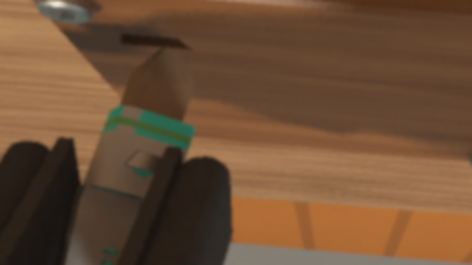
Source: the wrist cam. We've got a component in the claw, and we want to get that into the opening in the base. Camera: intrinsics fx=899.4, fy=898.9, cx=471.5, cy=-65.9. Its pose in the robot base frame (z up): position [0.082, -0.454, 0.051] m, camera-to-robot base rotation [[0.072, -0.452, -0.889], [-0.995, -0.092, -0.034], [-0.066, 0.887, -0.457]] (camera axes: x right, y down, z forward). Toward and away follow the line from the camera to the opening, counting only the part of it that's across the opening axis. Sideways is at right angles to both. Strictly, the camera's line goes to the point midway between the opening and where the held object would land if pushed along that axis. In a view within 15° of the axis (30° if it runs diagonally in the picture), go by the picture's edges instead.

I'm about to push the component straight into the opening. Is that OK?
No. Tilt the component's tail end 6° right and 3° to the near side, pivoting on its leading end. Turn it 30° counterclockwise, as seen from its tail end. Move the component 3.2 mm left and 3.4 mm to the far side. Then push it straight in.
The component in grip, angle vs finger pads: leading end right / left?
right
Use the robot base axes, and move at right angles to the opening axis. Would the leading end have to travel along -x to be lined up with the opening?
yes
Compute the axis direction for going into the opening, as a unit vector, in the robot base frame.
[0.00, 0.00, -1.00]
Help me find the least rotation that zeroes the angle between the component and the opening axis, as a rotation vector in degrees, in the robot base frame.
[6, 1, 0]
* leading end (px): (175, 52)
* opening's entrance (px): (152, 41)
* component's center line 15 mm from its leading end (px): (137, 164)
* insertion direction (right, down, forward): [0.07, -0.89, 0.46]
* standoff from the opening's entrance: 2.0 mm
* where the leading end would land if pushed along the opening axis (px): (179, 38)
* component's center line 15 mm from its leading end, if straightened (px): (150, 165)
